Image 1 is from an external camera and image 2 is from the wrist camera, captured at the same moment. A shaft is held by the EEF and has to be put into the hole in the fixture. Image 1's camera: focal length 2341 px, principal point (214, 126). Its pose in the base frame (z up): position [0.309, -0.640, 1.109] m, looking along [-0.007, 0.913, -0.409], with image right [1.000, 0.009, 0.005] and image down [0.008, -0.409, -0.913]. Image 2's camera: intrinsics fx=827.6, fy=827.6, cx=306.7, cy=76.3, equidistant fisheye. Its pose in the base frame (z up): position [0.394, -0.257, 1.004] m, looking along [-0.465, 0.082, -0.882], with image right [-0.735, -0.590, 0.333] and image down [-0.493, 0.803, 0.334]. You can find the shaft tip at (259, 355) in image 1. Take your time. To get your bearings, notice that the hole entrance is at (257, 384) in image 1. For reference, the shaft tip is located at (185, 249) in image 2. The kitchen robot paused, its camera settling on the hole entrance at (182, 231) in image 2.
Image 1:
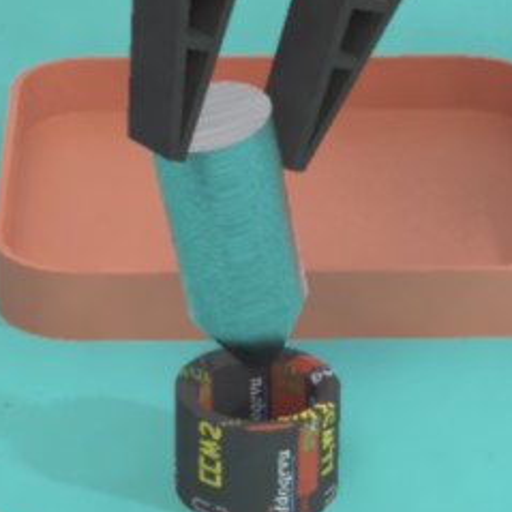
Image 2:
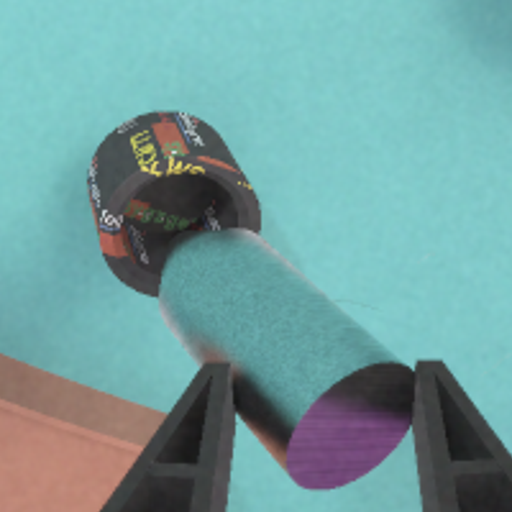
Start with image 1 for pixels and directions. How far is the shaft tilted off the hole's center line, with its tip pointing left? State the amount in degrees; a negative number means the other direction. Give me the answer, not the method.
-10
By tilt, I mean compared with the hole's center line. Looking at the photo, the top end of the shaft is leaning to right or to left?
left
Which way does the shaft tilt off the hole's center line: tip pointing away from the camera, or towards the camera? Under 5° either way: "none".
away
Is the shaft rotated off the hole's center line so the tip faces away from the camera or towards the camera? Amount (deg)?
away, 8°
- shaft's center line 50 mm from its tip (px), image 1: (218, 164)
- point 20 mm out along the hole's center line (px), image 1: (258, 302)
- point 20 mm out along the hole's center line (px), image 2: (203, 281)
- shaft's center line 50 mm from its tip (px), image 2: (315, 387)
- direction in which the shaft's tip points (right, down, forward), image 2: [-0.54, -0.30, 0.79]
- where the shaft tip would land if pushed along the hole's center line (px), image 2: (178, 233)
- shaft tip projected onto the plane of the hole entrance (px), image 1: (259, 382)
